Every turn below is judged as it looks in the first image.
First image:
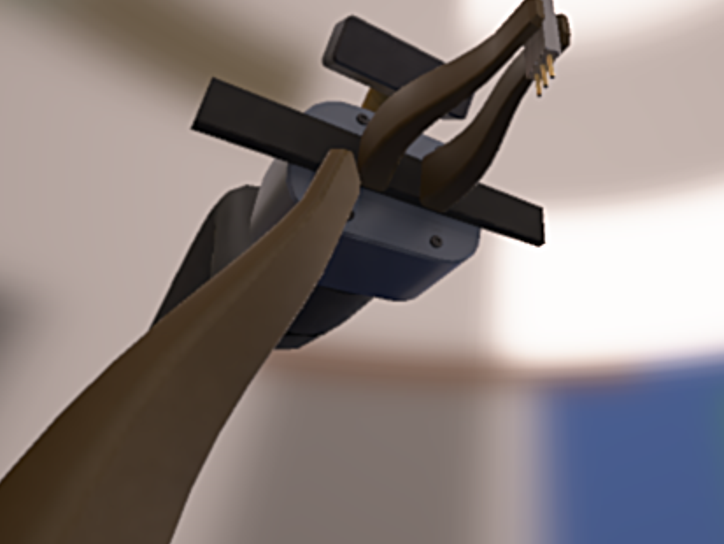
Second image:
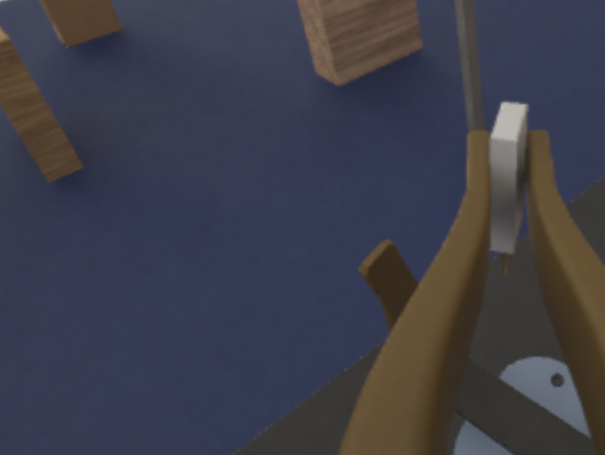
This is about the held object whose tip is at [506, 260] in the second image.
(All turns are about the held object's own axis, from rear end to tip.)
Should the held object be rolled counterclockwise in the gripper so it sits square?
no
